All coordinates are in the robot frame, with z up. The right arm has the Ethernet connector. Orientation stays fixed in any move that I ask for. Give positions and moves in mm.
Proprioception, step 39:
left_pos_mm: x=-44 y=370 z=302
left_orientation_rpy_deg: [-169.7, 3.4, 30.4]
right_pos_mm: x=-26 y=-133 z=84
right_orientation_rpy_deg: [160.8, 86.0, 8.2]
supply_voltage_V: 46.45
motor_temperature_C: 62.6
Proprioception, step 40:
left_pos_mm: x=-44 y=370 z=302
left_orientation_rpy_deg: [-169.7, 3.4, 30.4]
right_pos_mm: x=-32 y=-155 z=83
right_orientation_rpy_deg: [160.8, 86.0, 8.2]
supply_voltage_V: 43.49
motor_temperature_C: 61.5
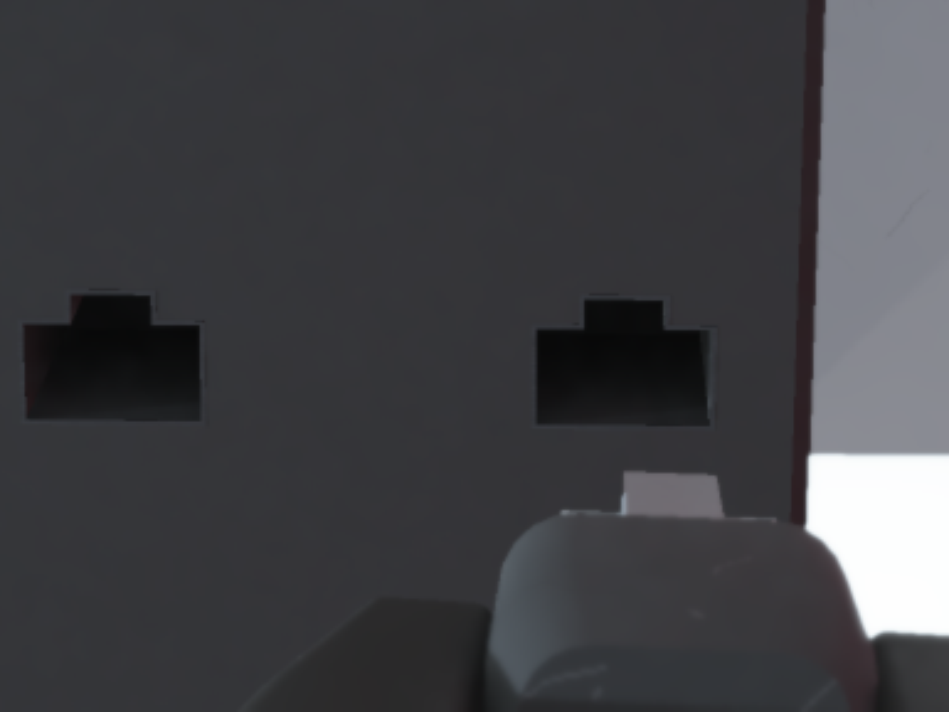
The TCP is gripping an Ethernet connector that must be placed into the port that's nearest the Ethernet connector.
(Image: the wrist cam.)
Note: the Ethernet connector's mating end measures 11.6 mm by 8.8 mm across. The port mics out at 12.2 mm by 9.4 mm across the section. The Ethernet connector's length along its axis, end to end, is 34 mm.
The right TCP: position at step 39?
x=-26 y=-133 z=84
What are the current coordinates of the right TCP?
x=-32 y=-155 z=83
